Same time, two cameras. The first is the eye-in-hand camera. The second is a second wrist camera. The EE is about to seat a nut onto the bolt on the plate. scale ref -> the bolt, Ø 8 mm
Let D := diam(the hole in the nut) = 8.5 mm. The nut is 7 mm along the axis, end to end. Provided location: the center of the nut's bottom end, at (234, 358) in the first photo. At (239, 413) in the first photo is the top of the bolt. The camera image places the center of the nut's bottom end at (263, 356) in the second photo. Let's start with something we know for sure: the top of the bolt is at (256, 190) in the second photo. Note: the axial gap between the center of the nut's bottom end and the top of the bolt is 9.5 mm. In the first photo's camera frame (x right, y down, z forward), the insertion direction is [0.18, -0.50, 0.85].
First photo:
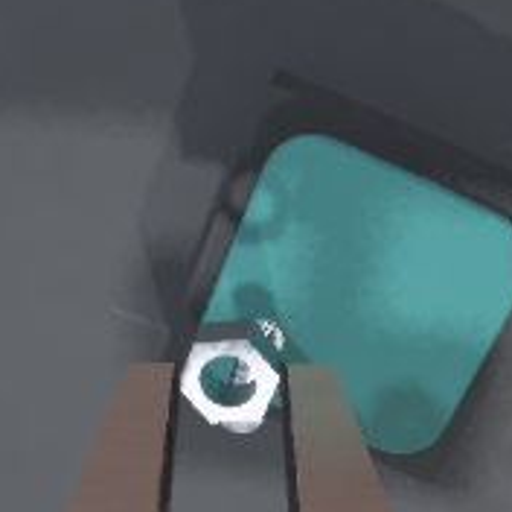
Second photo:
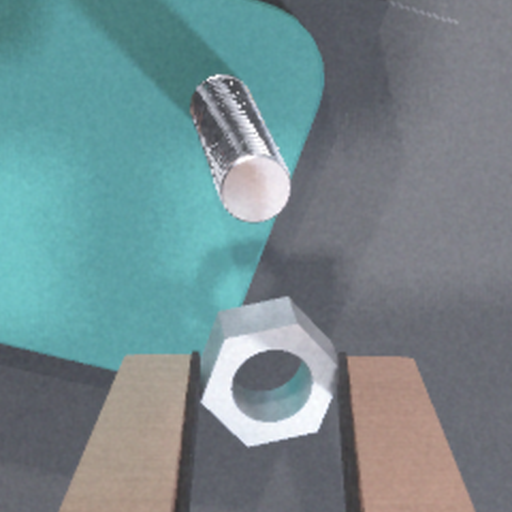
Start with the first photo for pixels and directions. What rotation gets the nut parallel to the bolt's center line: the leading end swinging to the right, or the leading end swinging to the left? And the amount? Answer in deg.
Right, 2°
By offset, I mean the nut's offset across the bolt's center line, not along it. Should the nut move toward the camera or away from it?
away
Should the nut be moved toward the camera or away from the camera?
away from the camera
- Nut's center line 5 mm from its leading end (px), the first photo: (229, 375)
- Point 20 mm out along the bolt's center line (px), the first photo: (217, 483)
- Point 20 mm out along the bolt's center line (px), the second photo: (288, 269)
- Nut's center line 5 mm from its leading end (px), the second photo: (269, 378)
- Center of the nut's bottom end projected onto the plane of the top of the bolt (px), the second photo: (249, 315)
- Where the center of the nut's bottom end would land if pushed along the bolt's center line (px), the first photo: (245, 330)
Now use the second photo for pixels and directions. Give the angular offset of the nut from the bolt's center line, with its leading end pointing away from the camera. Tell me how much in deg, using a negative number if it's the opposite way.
2
